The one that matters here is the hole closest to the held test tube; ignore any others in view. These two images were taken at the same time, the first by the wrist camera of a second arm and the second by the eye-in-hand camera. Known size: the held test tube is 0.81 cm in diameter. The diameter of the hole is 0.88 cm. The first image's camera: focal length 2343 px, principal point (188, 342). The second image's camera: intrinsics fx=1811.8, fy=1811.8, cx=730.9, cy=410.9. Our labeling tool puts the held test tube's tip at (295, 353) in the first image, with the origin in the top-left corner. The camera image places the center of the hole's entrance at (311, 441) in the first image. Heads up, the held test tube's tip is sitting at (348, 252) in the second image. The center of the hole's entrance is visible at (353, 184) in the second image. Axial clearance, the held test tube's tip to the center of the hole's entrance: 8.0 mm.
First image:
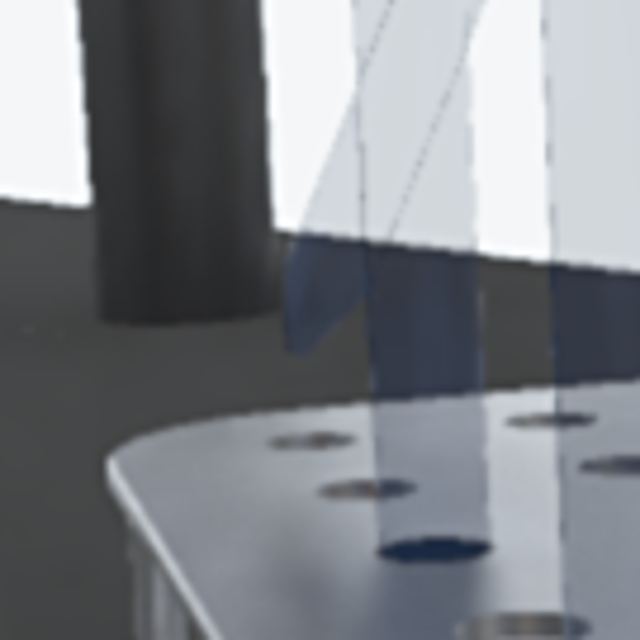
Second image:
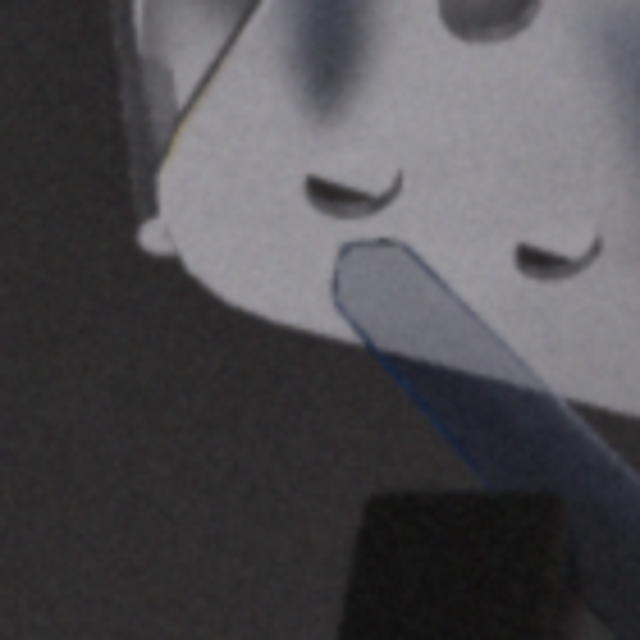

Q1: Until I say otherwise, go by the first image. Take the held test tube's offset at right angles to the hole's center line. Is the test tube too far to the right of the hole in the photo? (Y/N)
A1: N
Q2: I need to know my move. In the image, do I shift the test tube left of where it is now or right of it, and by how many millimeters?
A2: Right of it, 1.1 mm
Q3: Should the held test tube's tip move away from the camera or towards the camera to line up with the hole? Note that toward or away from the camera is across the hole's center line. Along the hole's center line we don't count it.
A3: towards
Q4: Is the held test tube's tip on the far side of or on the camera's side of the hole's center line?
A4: far side
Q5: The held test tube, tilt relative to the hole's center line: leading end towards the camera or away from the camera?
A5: towards
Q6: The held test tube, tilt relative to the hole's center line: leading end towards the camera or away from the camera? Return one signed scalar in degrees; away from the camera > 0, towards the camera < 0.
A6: -6
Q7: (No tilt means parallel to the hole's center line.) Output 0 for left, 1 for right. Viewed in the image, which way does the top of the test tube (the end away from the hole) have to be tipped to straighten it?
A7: 0
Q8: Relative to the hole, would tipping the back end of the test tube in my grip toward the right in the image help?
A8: No
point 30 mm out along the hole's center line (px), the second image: (411, 449)
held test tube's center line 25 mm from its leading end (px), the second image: (459, 372)
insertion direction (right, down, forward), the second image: [-0.27, -0.78, 0.57]
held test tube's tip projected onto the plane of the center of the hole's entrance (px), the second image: (335, 186)
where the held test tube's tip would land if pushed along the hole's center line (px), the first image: (299, 439)
